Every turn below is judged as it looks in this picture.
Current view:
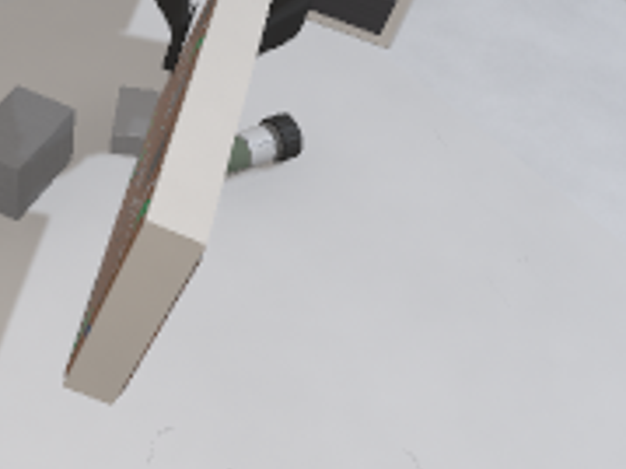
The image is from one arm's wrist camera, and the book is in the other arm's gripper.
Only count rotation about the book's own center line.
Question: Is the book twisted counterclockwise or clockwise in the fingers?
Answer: Clockwise
